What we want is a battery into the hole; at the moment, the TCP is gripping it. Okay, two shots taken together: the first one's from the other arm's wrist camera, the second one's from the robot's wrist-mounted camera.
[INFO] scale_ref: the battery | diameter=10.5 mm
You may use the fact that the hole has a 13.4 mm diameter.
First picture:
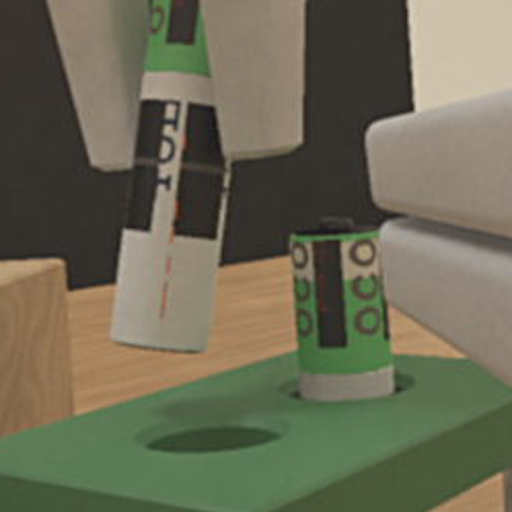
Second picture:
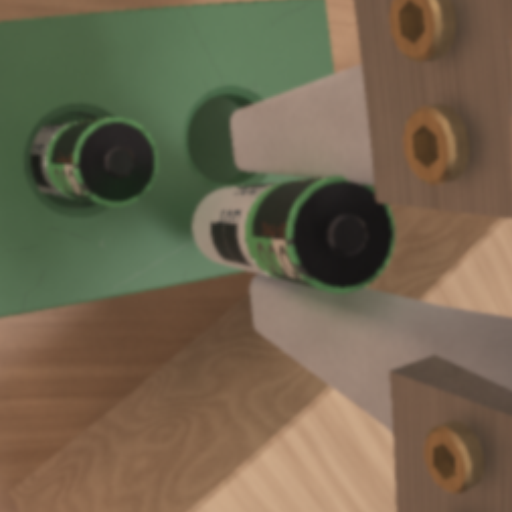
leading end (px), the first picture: [158, 346]
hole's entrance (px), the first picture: [213, 432]
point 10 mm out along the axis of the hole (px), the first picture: [206, 330]
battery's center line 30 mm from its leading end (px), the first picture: [193, 68]
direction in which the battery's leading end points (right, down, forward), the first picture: [-0.12, 0.99, -0.07]
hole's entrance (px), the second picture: [232, 139]
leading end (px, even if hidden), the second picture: [229, 226]
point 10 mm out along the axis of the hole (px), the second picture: [263, 138]
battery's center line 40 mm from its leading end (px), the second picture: [328, 233]
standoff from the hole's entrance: 6.9 mm
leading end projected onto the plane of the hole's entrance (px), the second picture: [209, 222]
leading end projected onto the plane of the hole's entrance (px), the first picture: [162, 410]
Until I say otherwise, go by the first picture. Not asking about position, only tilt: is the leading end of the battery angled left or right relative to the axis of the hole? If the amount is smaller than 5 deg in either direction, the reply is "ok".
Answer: left
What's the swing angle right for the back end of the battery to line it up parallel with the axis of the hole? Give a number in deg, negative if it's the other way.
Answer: -11
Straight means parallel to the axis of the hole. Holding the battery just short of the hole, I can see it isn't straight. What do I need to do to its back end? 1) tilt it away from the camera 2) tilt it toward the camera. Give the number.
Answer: 2
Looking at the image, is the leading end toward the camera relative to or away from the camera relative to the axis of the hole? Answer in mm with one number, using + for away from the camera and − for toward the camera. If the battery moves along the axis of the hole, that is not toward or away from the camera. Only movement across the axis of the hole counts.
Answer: +11.4
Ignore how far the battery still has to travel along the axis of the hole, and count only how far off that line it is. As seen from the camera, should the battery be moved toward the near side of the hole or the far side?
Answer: near
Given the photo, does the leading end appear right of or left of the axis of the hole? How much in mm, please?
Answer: left, 5.0 mm
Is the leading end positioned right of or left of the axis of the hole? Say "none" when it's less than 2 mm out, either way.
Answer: left
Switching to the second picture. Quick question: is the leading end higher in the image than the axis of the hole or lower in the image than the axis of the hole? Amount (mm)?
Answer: lower, 12.2 mm
